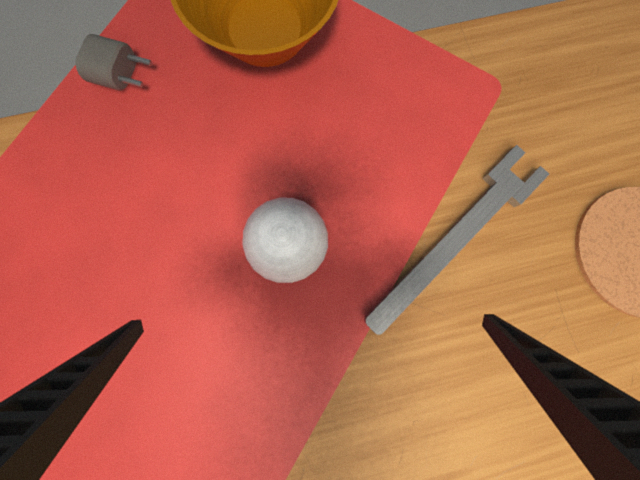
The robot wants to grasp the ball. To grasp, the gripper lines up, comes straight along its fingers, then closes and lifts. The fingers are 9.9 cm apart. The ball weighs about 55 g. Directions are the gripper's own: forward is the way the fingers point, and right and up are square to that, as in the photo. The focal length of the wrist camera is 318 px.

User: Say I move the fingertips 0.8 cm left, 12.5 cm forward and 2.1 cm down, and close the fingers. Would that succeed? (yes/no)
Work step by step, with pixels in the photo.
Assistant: Open fingertips: (228, 239) and (373, 237)
Their height above the table: 2.3 cm
Way in: clear.
The fingers overlap it by 3.3 cm from their tips.
Width at the pads: 5.5 cm
Once gripped, the pads press on it head-on.
Weight: about 55 g
Center of mass: (285, 240)
The pads can hold that.
Answer: yes
